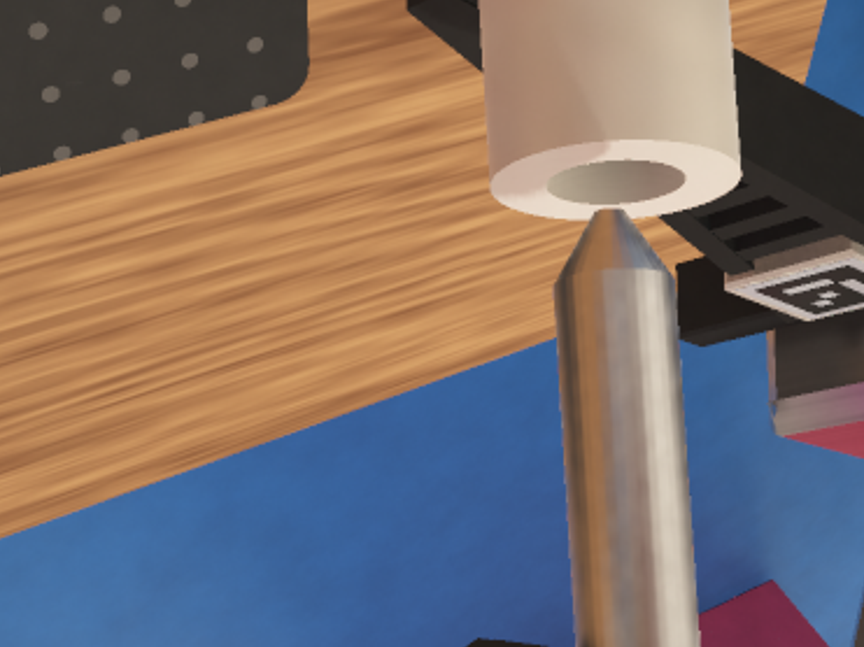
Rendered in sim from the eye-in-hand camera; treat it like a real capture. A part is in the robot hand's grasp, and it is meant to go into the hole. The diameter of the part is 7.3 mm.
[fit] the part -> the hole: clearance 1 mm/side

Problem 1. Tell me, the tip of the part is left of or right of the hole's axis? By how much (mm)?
left, 0.5 mm

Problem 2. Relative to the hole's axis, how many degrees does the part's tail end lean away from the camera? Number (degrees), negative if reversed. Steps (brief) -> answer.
If it were straight, the part would be seen about 73° from end-on
It's seen about 73° from end-on
Its tail end leans 73 - 73 = 0°
Answer: 0

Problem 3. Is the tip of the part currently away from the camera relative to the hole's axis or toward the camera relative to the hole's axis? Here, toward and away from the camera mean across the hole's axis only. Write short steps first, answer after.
Tip at [609, 212], hole at [616, 183]
Gap along the axis ≈ 4.8 mm
Pushed straight in, it lands at [604, 134]
Its miss has a component of 49.6 px toward the camera
Scale that way ≈ 5.19 px/mm
Offset = 49.6 / 5.19 = 9.6 mm
Answer: toward

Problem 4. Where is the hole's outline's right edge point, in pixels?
[685, 179]

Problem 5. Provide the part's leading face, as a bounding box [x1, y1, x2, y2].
[593, 207, 625, 217]

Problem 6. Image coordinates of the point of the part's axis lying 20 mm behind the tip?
[631, 544]

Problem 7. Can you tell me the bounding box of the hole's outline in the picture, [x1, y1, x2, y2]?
[546, 159, 685, 204]

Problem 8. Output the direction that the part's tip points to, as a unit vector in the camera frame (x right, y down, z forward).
[-0.07, -0.99, 0.07]

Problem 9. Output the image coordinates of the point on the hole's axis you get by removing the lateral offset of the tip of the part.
[620, 254]
